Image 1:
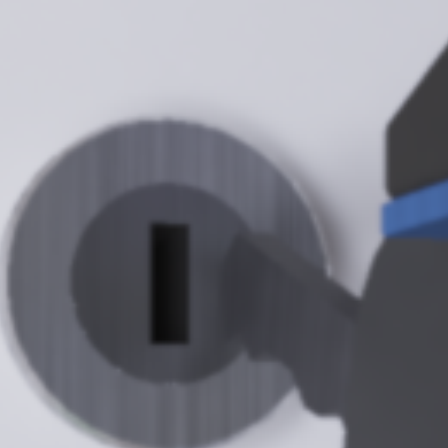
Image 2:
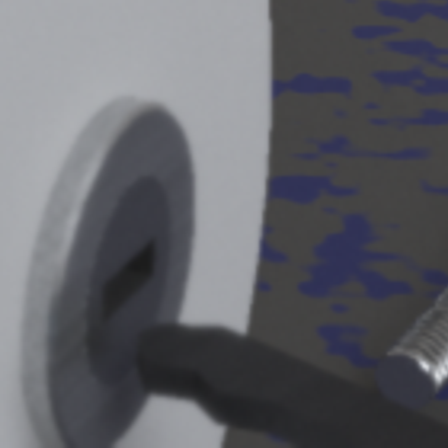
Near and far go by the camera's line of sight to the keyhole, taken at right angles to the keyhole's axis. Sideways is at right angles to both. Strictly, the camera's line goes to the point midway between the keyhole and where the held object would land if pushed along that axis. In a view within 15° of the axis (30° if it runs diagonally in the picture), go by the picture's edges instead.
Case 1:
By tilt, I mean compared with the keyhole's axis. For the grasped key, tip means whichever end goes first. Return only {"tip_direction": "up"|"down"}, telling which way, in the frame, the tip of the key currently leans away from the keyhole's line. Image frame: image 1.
{"tip_direction": "up"}
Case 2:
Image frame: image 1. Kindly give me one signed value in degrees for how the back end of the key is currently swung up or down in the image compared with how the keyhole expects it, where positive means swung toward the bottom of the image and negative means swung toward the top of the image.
+18°
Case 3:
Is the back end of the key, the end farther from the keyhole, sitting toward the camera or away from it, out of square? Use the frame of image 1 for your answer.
Toward the camera
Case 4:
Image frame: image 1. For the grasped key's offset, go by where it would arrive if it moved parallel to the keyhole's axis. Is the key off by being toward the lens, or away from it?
Away from the lens, 4 mm.
